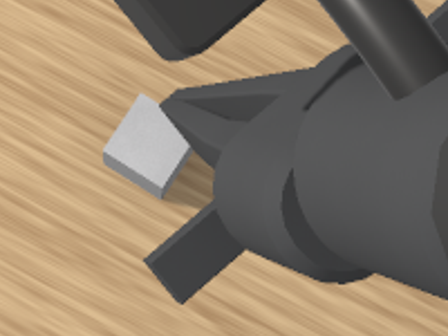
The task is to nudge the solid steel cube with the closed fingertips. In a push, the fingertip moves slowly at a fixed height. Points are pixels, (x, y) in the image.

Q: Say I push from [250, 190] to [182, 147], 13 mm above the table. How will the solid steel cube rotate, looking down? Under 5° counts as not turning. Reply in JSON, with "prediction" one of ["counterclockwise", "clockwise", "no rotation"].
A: {"prediction": "counterclockwise"}
